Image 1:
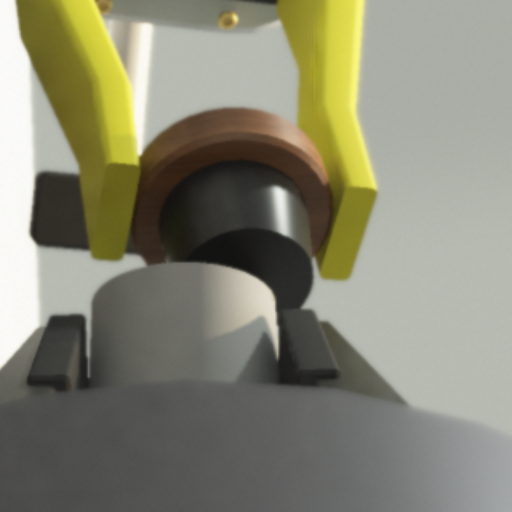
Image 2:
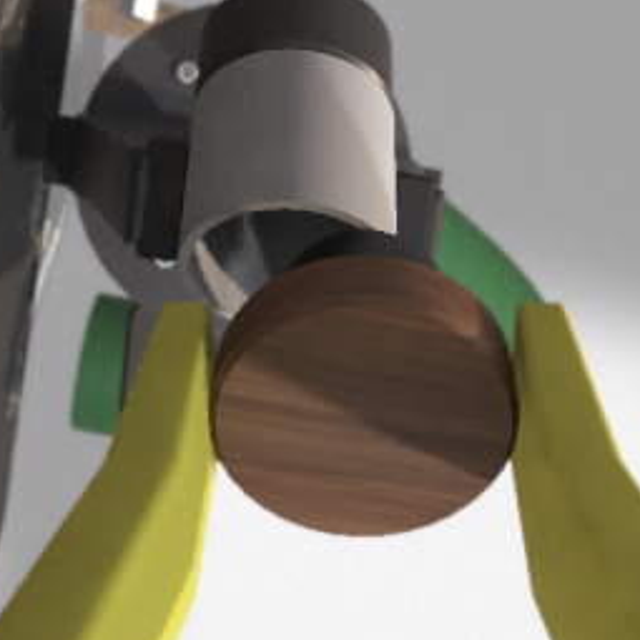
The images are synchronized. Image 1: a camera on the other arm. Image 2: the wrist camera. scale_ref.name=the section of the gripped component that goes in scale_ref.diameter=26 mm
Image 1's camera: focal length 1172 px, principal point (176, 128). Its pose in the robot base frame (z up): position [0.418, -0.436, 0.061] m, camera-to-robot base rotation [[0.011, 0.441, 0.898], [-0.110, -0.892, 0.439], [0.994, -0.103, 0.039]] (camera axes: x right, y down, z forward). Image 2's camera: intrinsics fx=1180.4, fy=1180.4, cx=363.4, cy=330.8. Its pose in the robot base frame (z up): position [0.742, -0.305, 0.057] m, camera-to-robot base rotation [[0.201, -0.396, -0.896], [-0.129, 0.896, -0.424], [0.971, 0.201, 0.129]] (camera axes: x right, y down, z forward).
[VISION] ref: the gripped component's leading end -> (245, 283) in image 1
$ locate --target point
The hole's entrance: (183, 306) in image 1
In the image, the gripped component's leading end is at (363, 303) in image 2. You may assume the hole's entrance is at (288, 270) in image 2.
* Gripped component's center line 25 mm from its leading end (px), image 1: (227, 194)
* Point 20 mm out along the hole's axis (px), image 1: (182, 200)
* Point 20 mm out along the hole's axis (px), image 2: (283, 399)
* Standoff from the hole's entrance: 4.5 mm
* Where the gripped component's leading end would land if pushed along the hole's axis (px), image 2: (363, 276)
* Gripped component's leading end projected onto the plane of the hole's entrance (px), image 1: (246, 308)
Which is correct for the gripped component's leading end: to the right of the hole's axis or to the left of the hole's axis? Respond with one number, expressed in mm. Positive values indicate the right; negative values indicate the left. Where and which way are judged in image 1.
10.2
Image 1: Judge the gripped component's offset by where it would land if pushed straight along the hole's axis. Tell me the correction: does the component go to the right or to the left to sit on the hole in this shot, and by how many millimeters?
To the left, 10.2 millimeters
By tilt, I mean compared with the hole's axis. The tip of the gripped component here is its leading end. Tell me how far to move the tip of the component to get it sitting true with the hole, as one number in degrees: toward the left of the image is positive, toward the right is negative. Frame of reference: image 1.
5°
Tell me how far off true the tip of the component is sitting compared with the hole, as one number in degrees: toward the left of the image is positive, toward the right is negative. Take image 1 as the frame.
-5°
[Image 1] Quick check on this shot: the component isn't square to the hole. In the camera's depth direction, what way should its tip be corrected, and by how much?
Away from the camera, 22°
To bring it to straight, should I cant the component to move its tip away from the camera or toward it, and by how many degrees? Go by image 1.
Tip away from the camera, 22°
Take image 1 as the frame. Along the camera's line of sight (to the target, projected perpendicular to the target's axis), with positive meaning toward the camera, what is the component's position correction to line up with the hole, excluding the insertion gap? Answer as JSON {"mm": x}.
{"mm": 1.1}
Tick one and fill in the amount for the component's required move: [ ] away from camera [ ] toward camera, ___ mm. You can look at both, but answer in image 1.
Toward camera, 1.1 mm
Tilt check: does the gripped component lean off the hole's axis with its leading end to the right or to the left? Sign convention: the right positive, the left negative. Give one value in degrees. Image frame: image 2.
1
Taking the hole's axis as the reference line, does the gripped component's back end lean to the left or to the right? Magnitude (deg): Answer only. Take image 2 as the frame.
Left, 1 degree
